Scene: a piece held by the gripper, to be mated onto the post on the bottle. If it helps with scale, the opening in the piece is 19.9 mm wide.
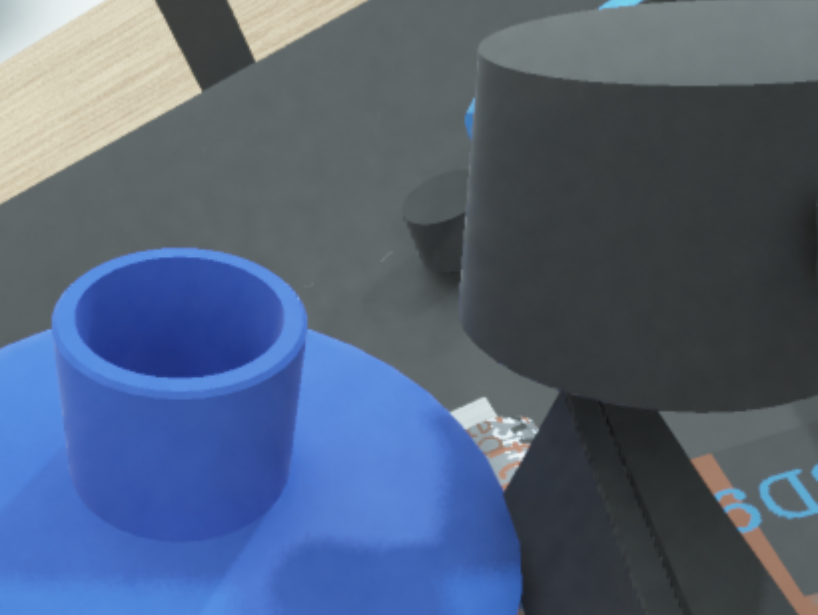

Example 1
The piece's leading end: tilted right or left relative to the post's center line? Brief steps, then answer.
Leading end at [644, 318]
10 mm back along its center line: [675, 167]
If it were straight, that would be at [708, 176]
The difference has a component of 28.6 px left
At about 18.8 px/mm, that's 28.6 / 18.8 = 1.5 mm
Its back end leans asin(1.5 / 10) = 9° that way, so its leading end points right
Answer: right

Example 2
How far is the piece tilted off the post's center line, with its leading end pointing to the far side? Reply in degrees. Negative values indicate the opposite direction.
-7

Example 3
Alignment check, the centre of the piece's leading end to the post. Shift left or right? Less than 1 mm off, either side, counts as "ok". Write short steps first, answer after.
Leading end at [644, 318], post at [179, 311]
Gap along the axis ≈ 2.3 mm
Pushed straight on, it lands at [631, 346]
Its miss has a component of 449.1 px right
Scale that way ≈ 14.81 px/mm
Offset = 449.1 / 14.81 = 30.3 mm
Answer: left

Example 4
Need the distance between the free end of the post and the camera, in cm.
6.0 cm

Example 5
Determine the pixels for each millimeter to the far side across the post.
8.8
